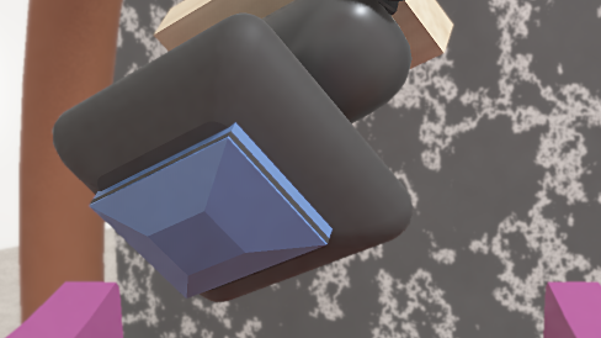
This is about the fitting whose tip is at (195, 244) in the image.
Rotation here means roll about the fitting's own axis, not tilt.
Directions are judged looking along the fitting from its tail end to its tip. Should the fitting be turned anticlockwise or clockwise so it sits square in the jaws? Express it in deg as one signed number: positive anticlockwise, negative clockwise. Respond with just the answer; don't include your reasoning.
-14

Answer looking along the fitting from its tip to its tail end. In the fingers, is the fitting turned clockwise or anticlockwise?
clockwise

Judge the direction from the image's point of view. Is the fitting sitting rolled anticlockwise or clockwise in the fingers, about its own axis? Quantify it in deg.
clockwise, 14 degrees
